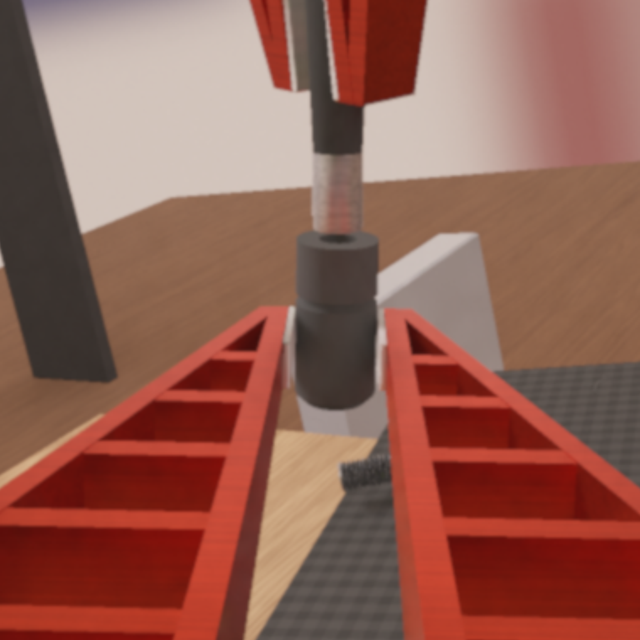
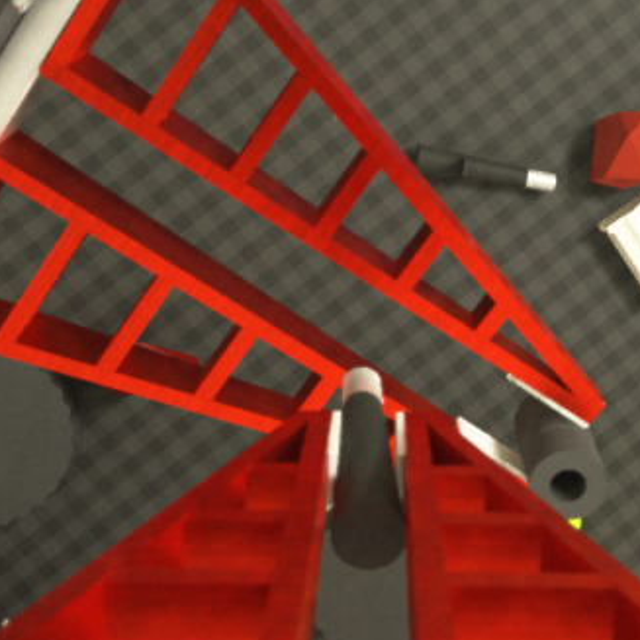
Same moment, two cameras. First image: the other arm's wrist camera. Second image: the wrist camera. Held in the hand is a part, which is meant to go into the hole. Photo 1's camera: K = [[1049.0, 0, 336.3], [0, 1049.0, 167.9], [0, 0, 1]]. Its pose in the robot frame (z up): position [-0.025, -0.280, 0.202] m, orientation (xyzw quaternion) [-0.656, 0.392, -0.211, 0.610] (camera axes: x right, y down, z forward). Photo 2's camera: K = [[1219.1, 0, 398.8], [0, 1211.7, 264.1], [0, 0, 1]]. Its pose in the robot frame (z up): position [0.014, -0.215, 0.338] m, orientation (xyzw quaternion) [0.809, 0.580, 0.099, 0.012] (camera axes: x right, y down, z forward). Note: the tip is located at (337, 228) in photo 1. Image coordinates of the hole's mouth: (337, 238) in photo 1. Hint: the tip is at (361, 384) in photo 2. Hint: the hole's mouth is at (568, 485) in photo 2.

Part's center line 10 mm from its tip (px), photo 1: (337, 133)
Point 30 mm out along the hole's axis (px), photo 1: (341, 25)
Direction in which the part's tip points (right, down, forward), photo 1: [0.00, 0.99, 0.15]
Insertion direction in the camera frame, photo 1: [-0.02, 0.98, 0.19]
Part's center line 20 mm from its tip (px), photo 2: (364, 450)
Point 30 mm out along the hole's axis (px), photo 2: (601, 599)
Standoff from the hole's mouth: 10.7 mm
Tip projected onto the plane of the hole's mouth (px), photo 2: (363, 354)
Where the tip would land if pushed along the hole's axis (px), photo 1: (336, 326)
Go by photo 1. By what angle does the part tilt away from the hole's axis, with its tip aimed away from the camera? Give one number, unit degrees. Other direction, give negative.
-2.0
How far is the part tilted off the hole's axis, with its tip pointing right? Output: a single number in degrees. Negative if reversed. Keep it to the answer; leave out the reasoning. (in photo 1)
1.2
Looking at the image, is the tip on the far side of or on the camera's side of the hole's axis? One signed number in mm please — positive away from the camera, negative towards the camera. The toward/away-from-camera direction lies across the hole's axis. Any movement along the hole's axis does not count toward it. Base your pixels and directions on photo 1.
-37.3
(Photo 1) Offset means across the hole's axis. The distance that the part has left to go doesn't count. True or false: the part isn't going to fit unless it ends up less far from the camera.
False
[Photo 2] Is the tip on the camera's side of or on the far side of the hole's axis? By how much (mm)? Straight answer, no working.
25.7 mm to the camera's side
